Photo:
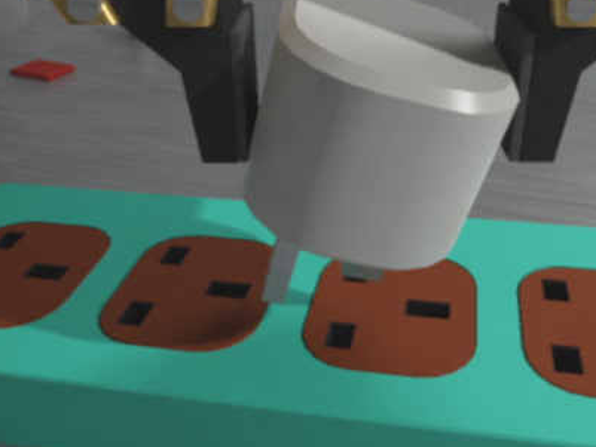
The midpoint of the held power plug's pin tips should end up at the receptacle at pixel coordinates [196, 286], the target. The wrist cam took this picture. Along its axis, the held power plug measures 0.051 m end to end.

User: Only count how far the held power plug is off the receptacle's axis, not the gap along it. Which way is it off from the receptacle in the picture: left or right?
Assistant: Right
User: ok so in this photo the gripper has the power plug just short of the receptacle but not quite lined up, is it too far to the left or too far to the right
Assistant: too far to the right
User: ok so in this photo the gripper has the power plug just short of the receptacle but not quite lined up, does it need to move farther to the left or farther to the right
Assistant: farther to the left
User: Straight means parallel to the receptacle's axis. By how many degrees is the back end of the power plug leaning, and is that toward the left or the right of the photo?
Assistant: 15.2°, toward the right.
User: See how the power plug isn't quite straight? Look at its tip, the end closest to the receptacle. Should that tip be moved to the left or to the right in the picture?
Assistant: Right
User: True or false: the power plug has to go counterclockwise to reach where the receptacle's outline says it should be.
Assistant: False.
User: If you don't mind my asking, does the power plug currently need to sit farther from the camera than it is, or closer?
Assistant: farther
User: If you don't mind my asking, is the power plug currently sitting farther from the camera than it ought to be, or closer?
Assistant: closer
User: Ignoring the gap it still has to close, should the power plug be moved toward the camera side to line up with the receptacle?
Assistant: No
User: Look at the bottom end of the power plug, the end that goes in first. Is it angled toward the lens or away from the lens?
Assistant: away
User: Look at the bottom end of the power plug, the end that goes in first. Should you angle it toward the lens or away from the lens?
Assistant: toward
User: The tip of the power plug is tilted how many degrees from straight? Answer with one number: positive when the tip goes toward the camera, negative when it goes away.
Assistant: -6.2°
